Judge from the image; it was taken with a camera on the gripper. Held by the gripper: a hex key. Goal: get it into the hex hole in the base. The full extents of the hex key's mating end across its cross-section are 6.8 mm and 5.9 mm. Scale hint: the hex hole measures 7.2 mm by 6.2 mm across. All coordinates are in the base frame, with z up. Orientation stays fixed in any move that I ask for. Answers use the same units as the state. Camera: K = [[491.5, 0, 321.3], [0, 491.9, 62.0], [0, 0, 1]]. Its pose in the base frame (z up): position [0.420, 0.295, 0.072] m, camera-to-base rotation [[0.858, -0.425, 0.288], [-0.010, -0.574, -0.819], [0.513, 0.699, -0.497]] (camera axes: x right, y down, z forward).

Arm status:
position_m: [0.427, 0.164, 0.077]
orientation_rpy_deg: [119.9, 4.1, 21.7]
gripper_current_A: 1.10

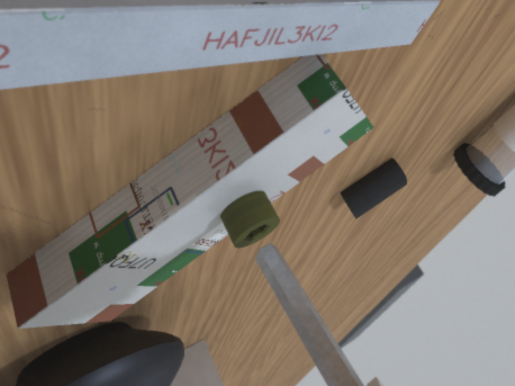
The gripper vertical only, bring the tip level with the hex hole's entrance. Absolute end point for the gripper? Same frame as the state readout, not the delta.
[0.427, 0.164, 0.071]
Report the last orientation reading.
[119.9, 4.1, 21.7]
